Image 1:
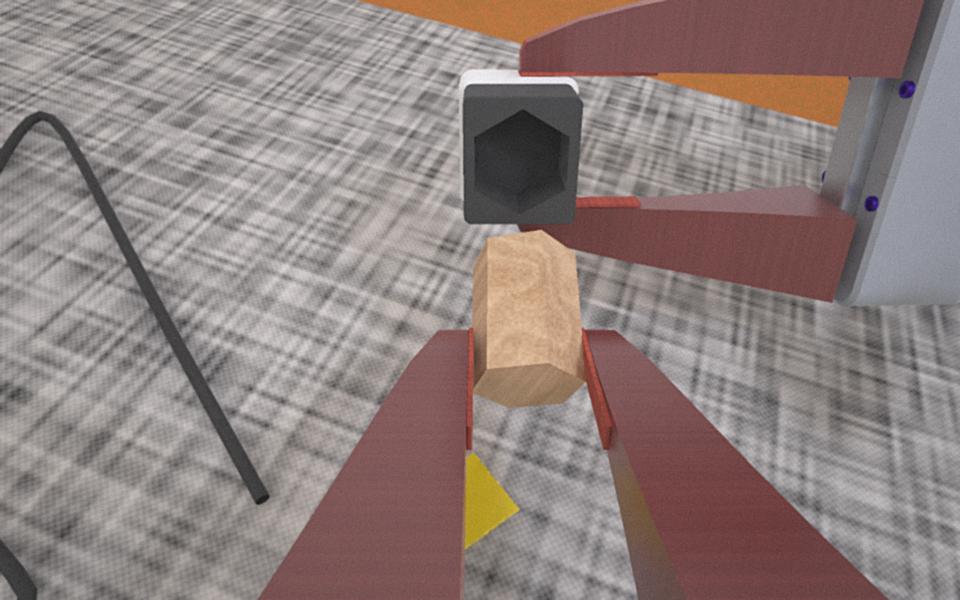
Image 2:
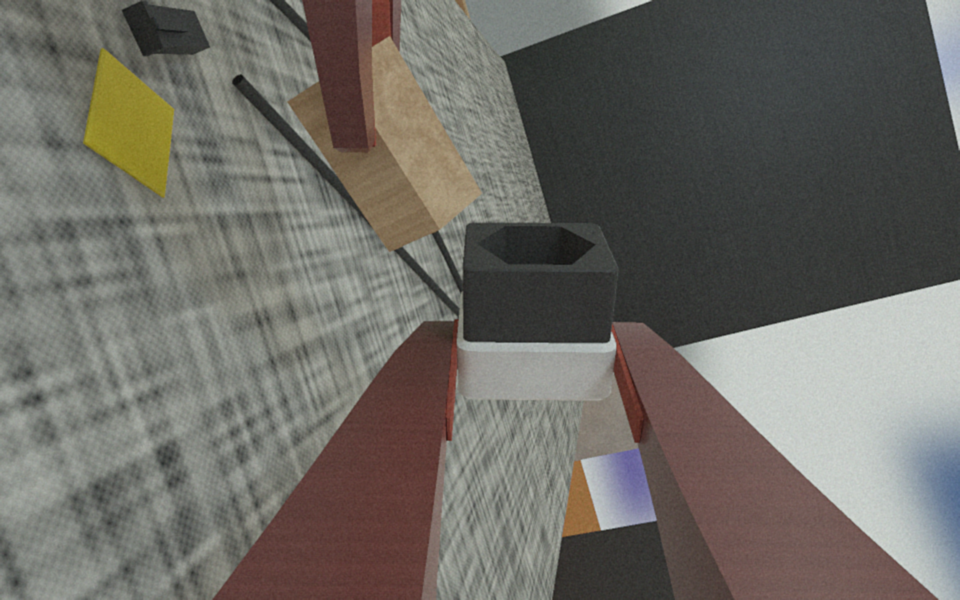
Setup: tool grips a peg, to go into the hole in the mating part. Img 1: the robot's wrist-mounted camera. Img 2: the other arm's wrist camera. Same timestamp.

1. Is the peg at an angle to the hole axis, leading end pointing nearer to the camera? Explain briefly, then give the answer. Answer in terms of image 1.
Leading end at [523, 260]
30 mm back along its center line: [526, 355]
If it were straight, that would be at [531, 313]
The difference has a component of 49.9 px further from the camera
At about 3.39 px/mm, that's 49.9 / 3.39 = 14.7 mm
Its back end leans asin(14.7 / 30) = 29° that way, so its leading end points nearer to the camera
=> Yes
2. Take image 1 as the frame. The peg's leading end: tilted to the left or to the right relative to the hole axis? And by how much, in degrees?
6 degrees right
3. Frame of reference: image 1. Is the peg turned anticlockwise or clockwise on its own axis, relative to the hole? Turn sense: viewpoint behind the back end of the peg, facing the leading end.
Clockwise
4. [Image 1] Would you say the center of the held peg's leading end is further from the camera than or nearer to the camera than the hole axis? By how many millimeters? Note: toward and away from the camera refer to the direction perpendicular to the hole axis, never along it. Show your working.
Image 1: leading end at [523, 260], hole at [521, 164]
Image 2: leading end at [431, 216], hole at [536, 243]
Let g be the gap along the axis, d the offset away from image 1's camera, and s the offset to the right in image 1
s ≈ -3.9 mm
In image 1 it looks 26.3 mm out along the axis: 0.29 g + 0.96 d + 0.04 s = 26.3
In image 2 it looks 5.6 mm out along the axis: 0.93 g - 0.1 d - 0.35 s = 5.6
Solving: g = 7.3 mm, d = 25.4 mm
=> 25.4 mm further
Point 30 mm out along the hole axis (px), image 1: [528, 201]
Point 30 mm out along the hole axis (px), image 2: [542, 120]
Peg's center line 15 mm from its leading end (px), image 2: [397, 163]
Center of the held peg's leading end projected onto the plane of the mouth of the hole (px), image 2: [432, 244]
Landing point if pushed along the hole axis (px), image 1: [521, 250]
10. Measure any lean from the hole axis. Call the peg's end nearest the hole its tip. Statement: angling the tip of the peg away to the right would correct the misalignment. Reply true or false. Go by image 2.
false
